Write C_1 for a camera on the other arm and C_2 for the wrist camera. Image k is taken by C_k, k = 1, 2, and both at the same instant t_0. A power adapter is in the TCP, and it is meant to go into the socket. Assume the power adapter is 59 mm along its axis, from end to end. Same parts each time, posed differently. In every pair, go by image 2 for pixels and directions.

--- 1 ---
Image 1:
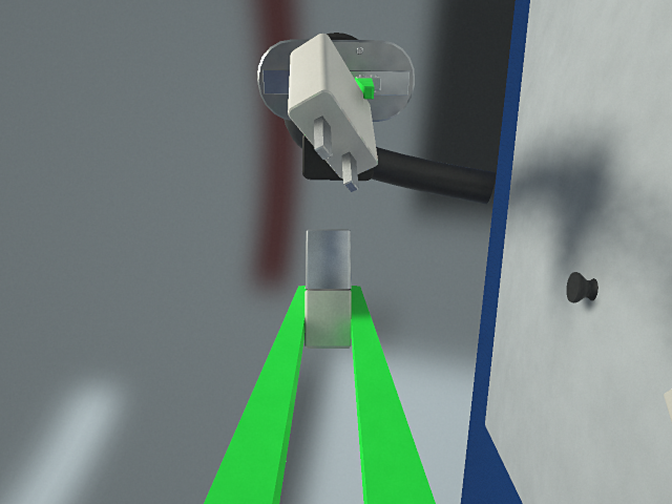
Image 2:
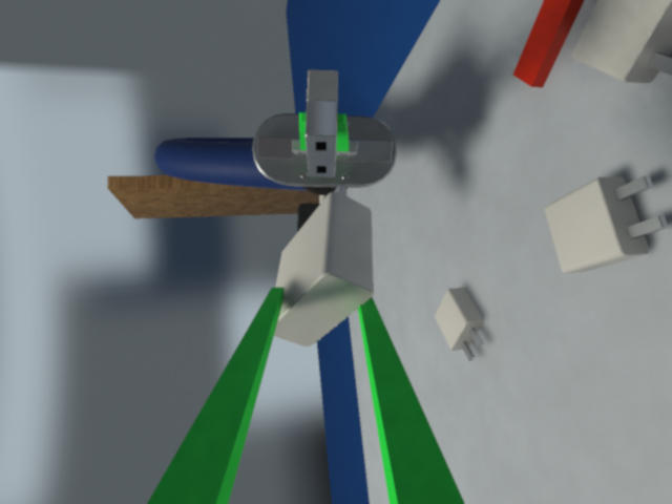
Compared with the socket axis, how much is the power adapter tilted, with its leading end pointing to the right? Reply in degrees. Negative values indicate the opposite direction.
3

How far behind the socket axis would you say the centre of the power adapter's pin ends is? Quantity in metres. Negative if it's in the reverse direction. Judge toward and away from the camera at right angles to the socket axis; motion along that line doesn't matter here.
-0.0066

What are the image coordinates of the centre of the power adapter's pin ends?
(326, 206)

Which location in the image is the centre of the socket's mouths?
(321, 158)

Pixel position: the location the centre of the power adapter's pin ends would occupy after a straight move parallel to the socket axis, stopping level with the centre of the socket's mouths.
(328, 151)

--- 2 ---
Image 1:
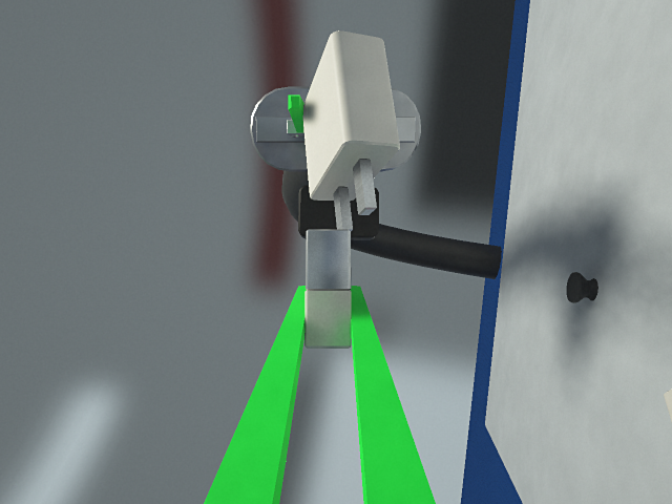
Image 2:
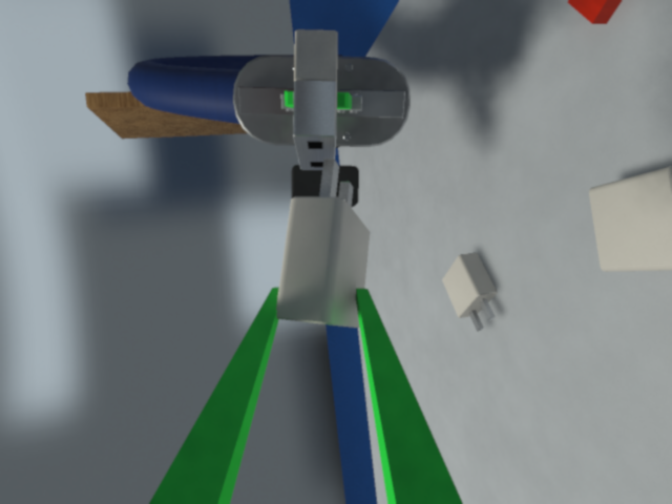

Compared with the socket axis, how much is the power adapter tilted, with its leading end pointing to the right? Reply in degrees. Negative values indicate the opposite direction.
6

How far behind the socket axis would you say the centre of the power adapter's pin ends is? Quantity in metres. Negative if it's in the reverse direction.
0.0079

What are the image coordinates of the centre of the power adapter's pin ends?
(339, 173)

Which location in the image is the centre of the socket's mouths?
(316, 155)

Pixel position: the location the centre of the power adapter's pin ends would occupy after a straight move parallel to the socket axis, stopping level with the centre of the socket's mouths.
(340, 162)

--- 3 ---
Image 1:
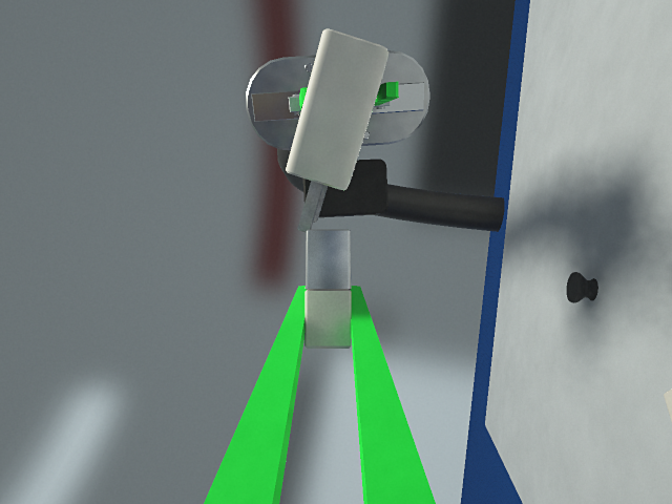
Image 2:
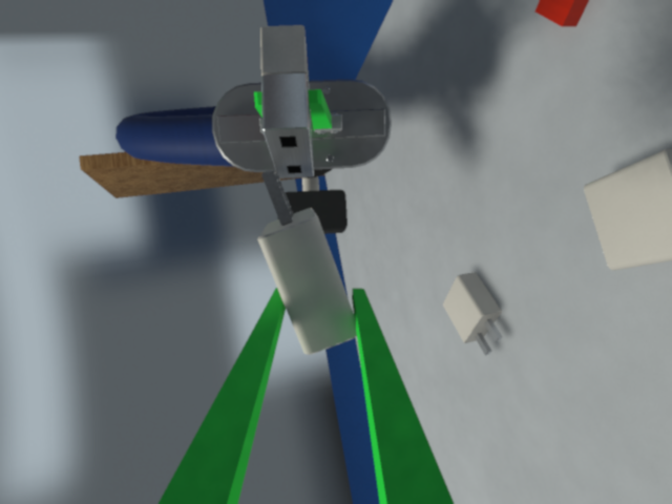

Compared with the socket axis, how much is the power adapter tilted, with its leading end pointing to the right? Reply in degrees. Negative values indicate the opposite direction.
-19

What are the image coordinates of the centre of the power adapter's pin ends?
(269, 172)

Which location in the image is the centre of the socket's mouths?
(291, 156)

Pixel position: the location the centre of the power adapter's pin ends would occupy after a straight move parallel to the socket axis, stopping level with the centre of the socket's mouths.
(269, 157)
